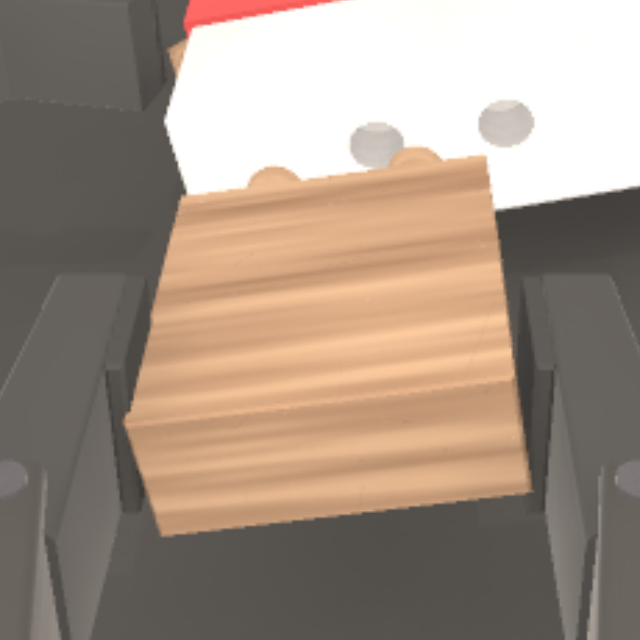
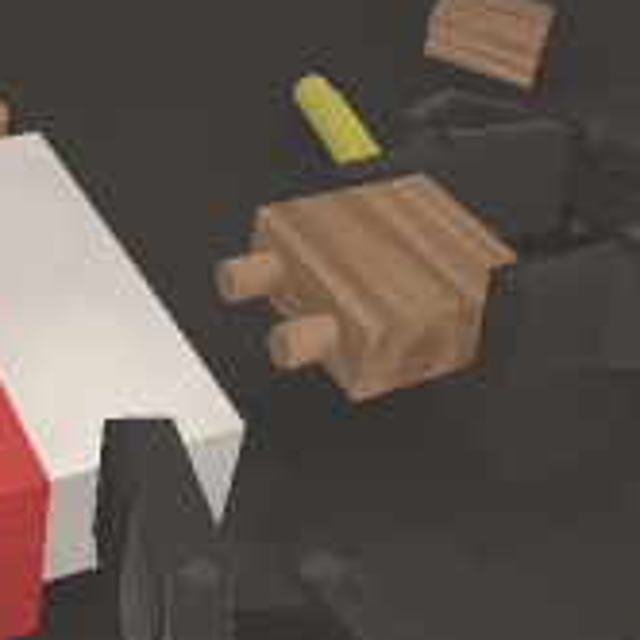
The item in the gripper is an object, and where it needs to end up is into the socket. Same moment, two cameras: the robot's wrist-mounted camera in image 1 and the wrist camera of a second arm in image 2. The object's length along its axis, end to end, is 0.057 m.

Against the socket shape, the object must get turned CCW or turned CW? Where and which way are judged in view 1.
CCW
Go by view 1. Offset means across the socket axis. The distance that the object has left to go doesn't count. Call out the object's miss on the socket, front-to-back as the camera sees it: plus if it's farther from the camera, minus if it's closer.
-2.9 mm
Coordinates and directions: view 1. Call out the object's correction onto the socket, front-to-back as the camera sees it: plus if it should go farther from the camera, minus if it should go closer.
+2.9 mm
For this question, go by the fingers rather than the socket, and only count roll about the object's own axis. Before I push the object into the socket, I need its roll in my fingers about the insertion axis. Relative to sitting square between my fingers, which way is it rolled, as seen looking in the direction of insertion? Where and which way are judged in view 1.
Counterclockwise
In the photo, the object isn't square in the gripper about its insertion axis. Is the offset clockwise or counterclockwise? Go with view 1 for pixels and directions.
Counterclockwise
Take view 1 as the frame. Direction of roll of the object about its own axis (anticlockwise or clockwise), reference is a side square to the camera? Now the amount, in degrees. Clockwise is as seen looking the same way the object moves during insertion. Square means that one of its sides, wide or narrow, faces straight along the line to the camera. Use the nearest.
Anticlockwise, 13°
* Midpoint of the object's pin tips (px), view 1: (345, 178)
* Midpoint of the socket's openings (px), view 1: (441, 134)
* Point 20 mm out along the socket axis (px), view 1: (446, 204)
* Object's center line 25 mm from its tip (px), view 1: (340, 282)
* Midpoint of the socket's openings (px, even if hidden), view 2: (135, 310)
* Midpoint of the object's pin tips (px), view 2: (251, 314)
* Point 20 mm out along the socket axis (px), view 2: (225, 289)
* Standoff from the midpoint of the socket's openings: 0.0172 m
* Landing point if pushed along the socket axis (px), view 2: (170, 334)
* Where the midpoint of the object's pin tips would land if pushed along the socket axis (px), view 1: (348, 119)
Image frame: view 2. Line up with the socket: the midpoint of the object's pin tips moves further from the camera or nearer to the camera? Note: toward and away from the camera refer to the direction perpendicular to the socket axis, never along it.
Further
